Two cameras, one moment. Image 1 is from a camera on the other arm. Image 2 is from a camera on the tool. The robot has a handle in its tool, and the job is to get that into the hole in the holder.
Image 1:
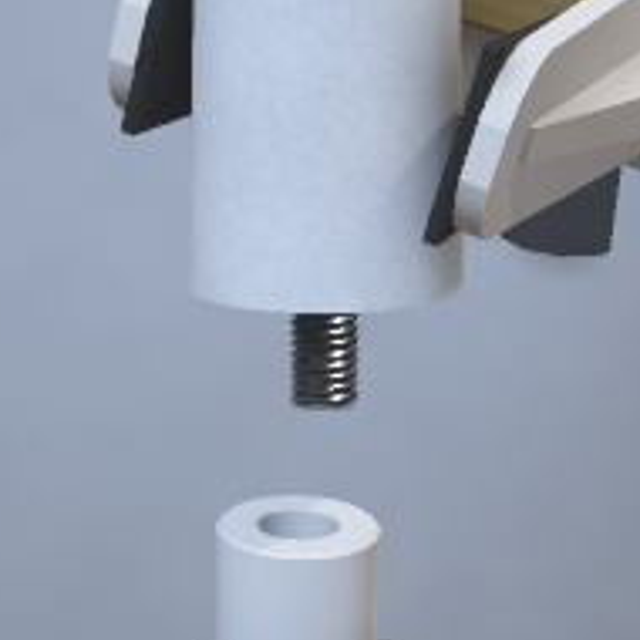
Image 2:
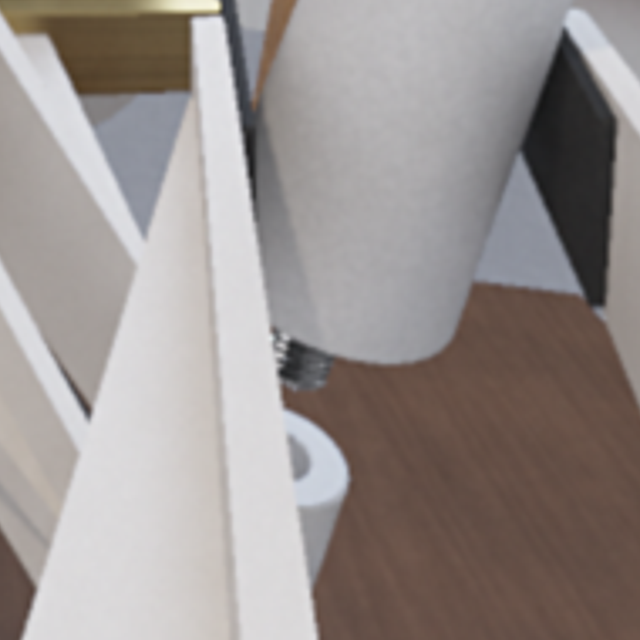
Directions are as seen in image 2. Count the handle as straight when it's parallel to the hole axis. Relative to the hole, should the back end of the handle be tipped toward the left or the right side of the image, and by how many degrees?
Toward the left side, 2 degrees

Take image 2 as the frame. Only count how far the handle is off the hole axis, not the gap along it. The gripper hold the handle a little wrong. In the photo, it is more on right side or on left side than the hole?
Left side

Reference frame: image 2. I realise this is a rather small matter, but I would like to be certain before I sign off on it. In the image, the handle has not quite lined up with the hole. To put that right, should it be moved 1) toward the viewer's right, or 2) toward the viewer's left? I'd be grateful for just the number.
1

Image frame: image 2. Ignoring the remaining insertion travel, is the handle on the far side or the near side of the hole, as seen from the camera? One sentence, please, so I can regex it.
It is on the near side.

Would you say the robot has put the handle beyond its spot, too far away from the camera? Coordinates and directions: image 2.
No
